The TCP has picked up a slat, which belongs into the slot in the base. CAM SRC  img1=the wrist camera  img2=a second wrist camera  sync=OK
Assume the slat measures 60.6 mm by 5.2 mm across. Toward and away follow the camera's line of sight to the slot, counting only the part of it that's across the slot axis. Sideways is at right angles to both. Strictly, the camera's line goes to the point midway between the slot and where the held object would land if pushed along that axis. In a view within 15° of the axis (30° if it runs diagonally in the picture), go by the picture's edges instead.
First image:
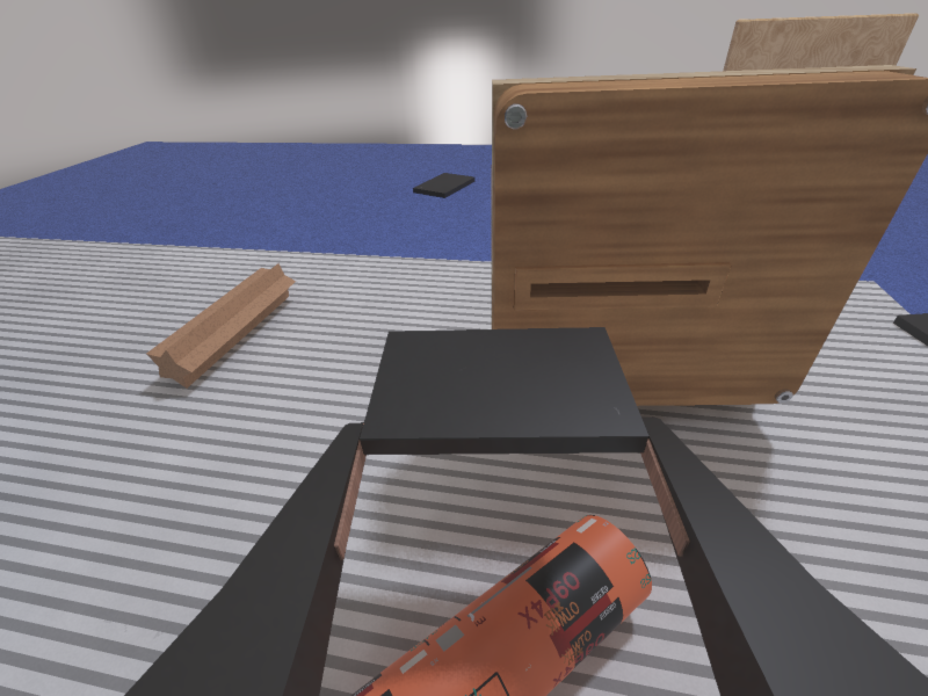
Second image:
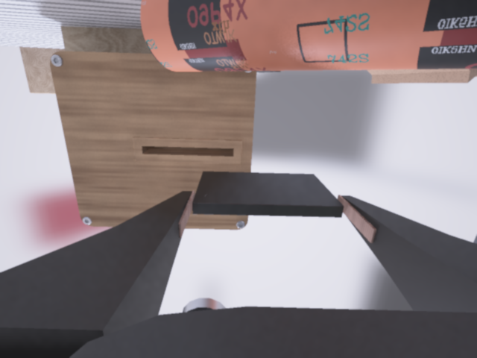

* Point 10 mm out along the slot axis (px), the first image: [626, 304]
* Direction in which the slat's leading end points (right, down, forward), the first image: [0.02, -0.60, 0.80]
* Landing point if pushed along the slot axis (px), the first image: [492, 279]
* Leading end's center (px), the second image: [258, 176]
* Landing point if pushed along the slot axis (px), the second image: [253, 160]
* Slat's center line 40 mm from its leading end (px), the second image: [267, 209]

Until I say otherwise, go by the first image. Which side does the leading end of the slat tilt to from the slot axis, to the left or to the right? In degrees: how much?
0°
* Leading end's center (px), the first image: [495, 336]

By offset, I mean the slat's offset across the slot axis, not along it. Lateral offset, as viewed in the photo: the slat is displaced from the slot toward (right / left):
Left

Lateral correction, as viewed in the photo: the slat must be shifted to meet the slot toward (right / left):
Right
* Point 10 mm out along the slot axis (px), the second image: [185, 155]
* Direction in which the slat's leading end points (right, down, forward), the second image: [0.00, -0.35, 0.94]
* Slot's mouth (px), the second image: [188, 151]

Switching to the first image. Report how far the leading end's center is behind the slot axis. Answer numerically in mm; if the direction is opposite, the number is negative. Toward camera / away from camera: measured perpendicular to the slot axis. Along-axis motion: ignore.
-18.6
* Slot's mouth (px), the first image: [618, 288]
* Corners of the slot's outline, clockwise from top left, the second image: [141, 146], [233, 148], [233, 156], [142, 154]

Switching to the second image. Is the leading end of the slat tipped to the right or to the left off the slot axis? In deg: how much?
0°

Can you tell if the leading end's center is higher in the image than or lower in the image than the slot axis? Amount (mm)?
Lower, 6.0 mm

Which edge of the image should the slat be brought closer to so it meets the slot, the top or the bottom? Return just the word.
top
